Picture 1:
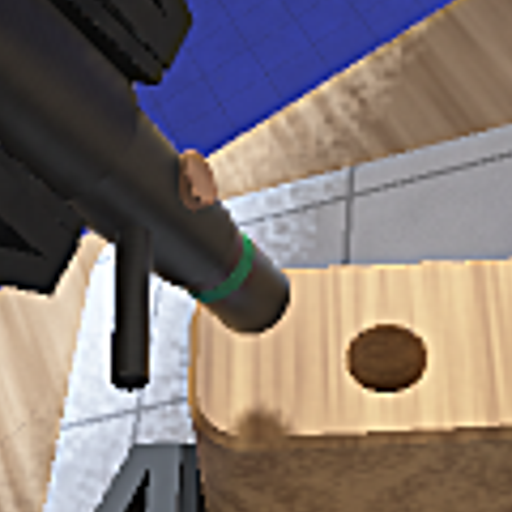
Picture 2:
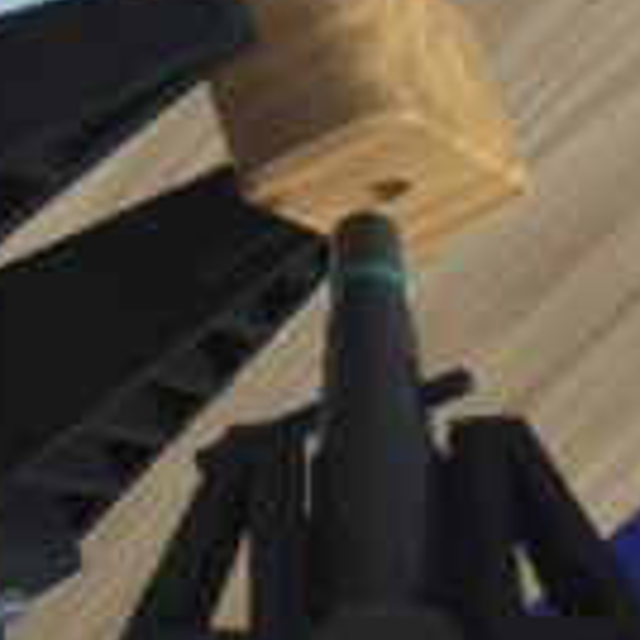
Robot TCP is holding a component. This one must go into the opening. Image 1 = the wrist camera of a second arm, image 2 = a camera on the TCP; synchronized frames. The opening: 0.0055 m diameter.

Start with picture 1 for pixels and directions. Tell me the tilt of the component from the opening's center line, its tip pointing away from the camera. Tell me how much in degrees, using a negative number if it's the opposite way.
3

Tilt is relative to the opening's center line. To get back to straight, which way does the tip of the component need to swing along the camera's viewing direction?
Toward the camera

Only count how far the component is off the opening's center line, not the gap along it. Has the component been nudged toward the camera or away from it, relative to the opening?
Away from it

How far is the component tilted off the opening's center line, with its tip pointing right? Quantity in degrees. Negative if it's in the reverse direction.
28

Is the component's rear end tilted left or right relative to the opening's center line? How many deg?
left, 28 deg

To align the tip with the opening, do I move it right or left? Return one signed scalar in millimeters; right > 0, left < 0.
8

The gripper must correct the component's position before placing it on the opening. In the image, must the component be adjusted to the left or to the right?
To the right
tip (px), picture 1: (260, 303)
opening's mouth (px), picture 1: (386, 358)
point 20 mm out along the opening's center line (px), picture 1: (380, 163)
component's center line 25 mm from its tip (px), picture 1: (31, 97)
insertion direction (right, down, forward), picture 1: [0.02, 0.69, 0.72]
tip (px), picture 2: (365, 233)
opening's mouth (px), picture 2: (375, 196)
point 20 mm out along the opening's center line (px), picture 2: (461, 442)
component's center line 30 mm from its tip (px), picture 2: (383, 592)
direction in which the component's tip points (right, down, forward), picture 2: [-0.04, -0.65, 0.76]
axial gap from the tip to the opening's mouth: 5 mm
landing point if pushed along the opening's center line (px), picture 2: (342, 167)
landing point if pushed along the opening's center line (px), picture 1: (265, 351)
